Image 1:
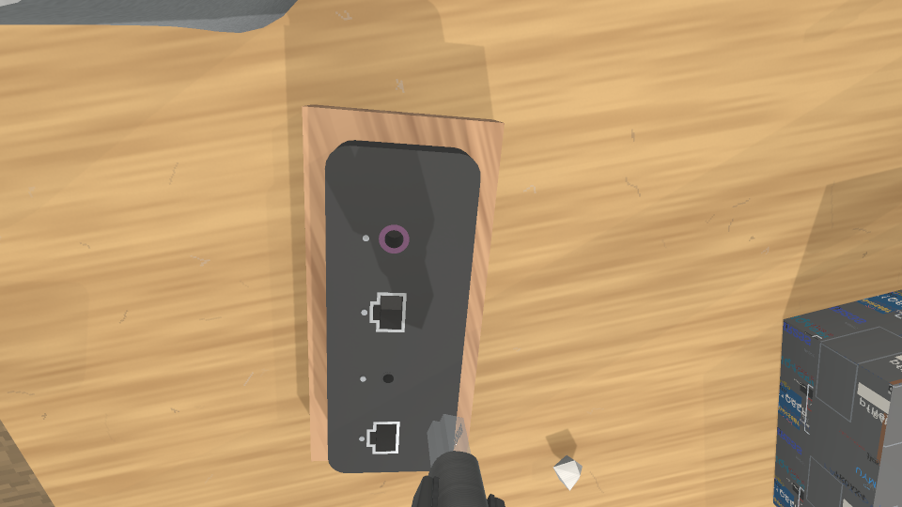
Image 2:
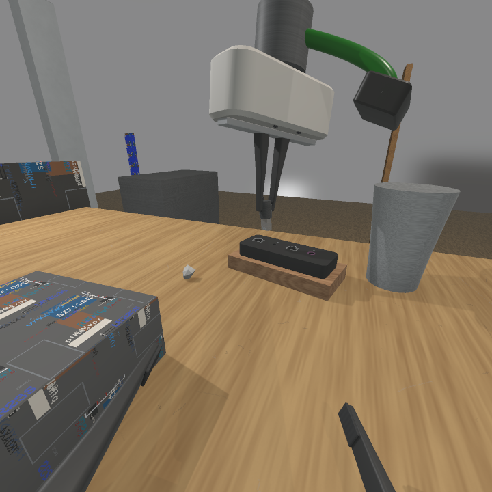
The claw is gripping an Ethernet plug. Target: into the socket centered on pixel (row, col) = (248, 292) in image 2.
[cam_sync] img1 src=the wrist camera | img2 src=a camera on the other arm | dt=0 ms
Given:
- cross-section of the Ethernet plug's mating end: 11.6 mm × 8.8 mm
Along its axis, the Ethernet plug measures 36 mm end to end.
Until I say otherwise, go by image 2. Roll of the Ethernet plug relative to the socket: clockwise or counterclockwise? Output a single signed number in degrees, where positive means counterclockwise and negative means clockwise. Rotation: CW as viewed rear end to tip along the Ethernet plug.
-17
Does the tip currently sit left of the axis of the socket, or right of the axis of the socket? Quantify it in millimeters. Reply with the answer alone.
33 mm left
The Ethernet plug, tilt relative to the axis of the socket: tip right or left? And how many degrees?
5° right
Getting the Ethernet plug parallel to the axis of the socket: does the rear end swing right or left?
Right
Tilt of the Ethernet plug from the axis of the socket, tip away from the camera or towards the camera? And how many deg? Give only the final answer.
1° towards
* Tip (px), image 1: [446, 429]
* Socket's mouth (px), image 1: [391, 312]
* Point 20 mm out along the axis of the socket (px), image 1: [390, 343]
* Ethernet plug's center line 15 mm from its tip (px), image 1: [452, 469]
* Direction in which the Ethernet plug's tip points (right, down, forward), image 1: [-0.15, -0.42, 0.90]
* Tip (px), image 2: [266, 229]
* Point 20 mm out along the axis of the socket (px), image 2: [293, 233]
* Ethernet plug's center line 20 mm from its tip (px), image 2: [265, 213]
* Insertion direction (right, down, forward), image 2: [-0.02, 0.93, 0.38]
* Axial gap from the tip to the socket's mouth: 24 mm
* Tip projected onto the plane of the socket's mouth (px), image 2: [265, 248]
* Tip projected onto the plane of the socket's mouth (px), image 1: [439, 383]
